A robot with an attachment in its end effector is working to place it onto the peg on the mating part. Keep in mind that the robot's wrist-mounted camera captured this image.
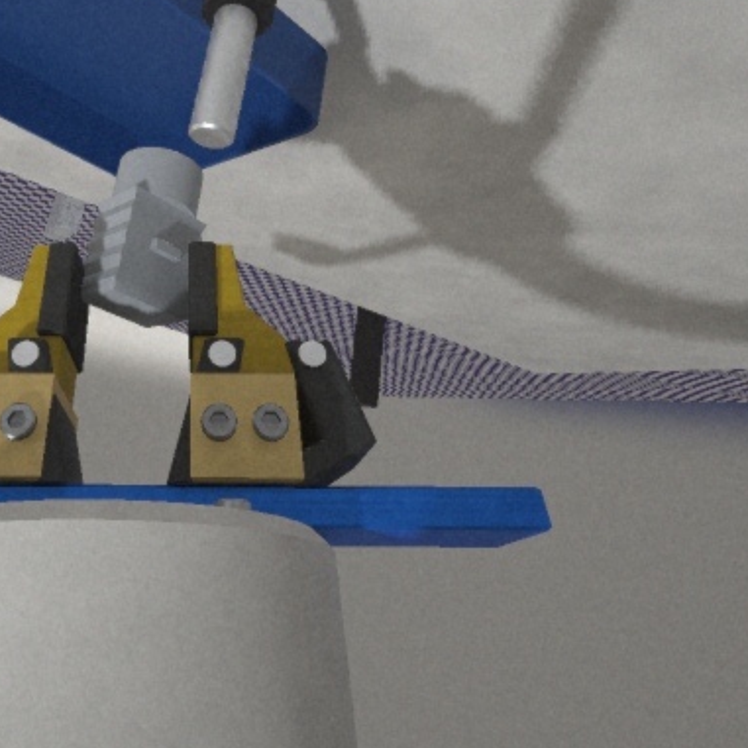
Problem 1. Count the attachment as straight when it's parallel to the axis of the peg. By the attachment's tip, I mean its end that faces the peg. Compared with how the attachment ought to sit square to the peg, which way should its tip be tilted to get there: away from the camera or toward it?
Toward it

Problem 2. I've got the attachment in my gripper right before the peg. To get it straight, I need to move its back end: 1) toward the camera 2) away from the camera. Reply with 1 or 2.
2

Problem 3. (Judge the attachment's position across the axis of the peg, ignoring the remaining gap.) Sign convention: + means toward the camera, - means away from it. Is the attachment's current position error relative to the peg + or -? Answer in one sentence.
The error is +.

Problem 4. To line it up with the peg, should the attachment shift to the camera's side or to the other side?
the other side

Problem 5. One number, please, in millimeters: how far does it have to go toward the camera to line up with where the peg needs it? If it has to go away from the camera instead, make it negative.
-3.1 mm

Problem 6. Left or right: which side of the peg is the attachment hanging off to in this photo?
left
